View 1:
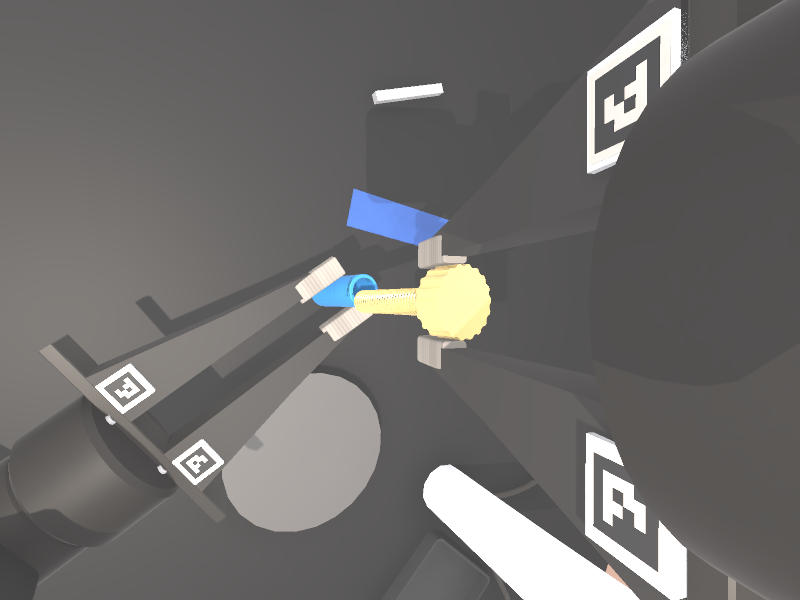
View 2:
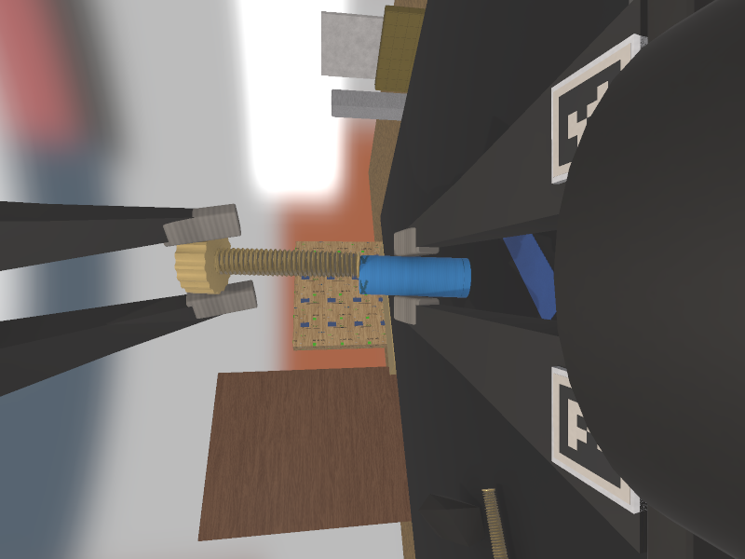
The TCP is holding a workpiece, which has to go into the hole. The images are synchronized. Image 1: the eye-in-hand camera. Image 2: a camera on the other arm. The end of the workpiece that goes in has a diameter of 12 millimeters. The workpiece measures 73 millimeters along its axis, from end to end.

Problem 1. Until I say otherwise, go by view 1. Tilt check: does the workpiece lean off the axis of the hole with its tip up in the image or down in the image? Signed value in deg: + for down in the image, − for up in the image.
0
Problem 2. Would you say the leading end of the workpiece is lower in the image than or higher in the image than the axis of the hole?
lower
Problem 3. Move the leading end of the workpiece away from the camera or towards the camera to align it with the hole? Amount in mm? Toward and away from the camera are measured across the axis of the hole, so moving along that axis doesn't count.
away, 0.8 mm
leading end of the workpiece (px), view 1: (363, 301)
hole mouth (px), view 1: (364, 290)
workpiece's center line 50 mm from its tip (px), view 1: (425, 301)
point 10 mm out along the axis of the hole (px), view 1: (374, 290)
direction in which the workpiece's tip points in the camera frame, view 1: [-0.59, 0.00, 0.80]
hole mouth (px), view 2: (360, 274)
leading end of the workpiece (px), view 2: (359, 265)
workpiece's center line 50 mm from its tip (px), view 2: (244, 261)
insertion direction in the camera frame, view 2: [1.00, 0.03, -0.02]
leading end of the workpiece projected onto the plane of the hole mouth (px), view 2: (360, 265)
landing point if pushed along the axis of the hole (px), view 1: (363, 301)
